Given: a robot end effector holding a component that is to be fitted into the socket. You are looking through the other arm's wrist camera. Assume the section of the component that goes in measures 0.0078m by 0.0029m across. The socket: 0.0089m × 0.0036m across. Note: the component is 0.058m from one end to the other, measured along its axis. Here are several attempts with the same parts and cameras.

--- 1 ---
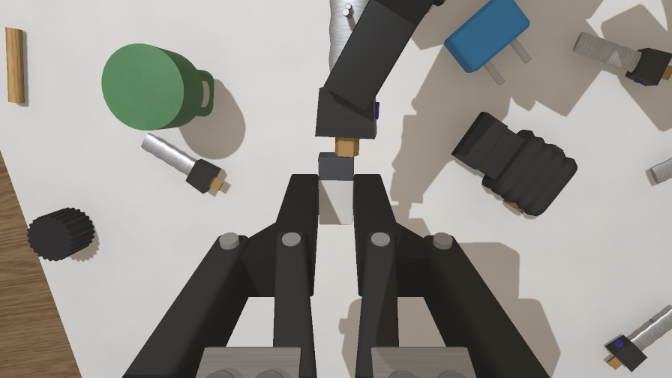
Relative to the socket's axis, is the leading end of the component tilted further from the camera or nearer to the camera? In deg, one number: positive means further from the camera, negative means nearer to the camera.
-5

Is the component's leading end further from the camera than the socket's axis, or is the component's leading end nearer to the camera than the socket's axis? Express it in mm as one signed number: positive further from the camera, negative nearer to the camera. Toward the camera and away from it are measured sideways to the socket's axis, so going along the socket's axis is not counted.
-1.5
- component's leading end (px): [346, 155]
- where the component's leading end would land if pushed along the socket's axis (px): [346, 156]

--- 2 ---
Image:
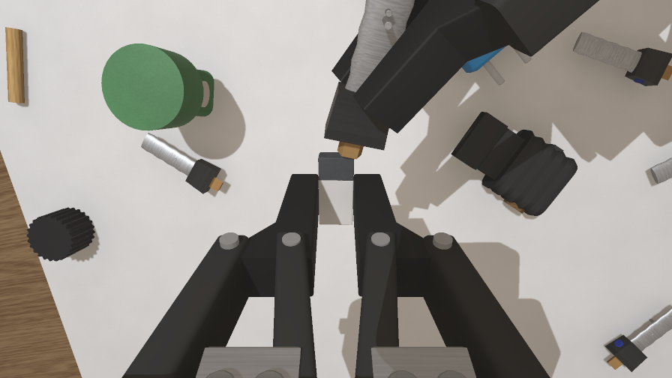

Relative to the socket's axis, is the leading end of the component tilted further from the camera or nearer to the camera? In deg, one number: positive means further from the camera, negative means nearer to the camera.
10

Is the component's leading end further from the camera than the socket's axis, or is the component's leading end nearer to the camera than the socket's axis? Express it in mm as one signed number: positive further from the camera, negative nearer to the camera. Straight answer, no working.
-3.3
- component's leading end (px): [349, 155]
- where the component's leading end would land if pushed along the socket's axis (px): [349, 158]

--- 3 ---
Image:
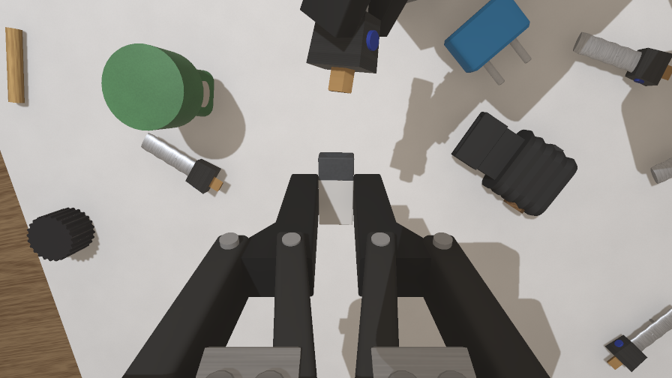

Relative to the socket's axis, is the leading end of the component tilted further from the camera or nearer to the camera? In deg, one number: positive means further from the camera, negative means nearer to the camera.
-13

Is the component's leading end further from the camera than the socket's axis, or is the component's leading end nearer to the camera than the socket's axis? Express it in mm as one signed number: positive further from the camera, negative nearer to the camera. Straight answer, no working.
-4.1
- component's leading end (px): [337, 91]
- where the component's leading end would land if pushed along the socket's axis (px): [337, 158]

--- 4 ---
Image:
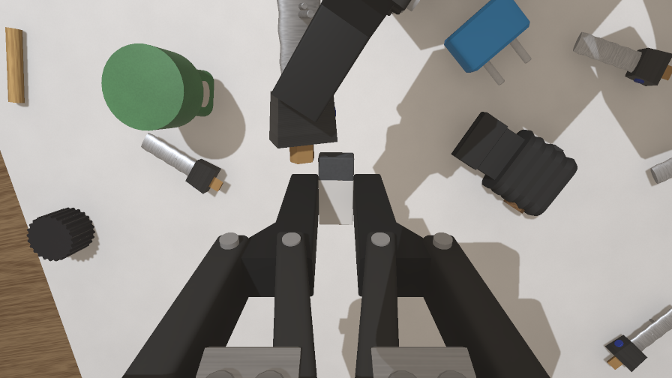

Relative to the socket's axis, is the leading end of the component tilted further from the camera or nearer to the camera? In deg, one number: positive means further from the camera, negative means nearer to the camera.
0

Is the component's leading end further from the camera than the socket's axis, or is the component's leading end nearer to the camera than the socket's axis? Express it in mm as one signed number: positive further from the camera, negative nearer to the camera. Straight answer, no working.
-7.1
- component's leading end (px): [303, 161]
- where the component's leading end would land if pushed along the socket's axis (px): [303, 162]

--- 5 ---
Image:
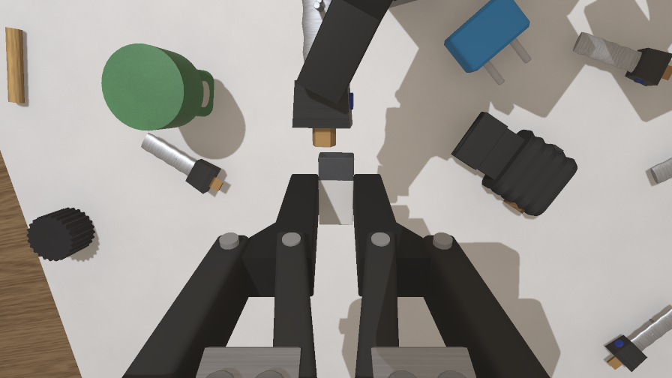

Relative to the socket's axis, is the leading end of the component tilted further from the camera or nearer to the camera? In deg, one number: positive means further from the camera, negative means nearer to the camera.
-6

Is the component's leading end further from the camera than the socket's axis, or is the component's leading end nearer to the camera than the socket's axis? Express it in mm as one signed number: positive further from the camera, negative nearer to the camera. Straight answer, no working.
2.9
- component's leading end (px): [323, 146]
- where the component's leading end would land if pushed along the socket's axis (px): [323, 152]

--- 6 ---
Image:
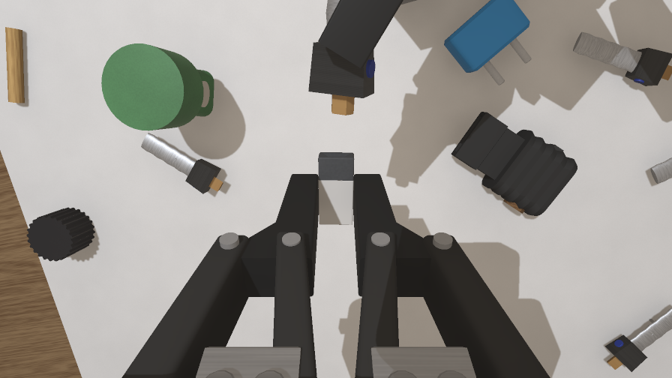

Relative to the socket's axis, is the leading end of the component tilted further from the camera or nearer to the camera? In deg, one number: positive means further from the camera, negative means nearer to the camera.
1

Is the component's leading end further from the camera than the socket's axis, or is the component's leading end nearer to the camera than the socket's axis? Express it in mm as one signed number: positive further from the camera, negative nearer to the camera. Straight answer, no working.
3.9
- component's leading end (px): [340, 113]
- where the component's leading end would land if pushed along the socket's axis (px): [340, 151]

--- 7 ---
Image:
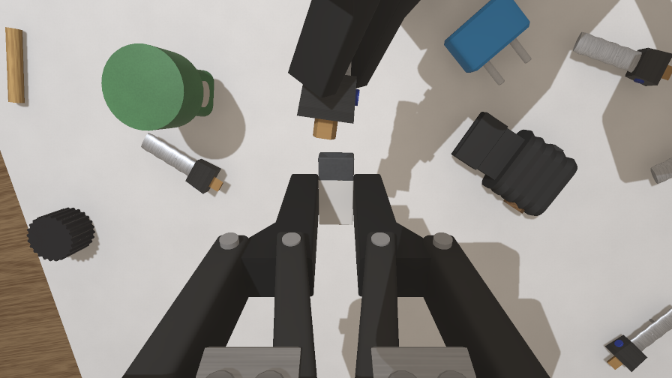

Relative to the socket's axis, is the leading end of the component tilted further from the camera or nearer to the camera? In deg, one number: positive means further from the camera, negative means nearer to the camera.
-7

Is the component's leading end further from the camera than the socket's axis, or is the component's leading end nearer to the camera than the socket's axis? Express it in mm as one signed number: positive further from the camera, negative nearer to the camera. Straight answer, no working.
6.1
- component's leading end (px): [323, 138]
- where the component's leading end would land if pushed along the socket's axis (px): [323, 149]
